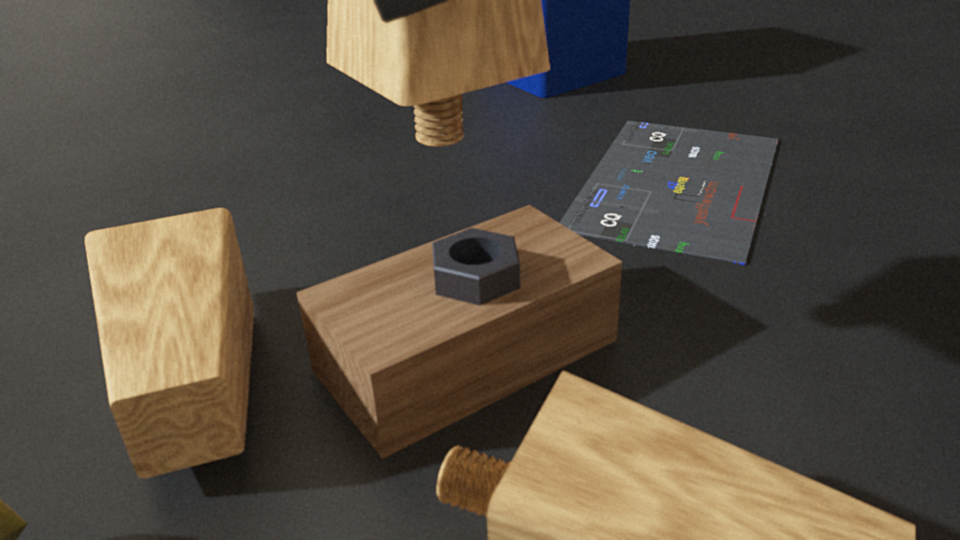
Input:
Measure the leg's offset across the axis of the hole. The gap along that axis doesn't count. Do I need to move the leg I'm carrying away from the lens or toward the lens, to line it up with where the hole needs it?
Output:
I need to move it toward the lens.

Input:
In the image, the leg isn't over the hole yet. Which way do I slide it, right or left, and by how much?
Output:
Right, 5.9 mm

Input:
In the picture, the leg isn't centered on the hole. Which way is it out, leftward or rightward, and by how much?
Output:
Leftward, 5.9 mm
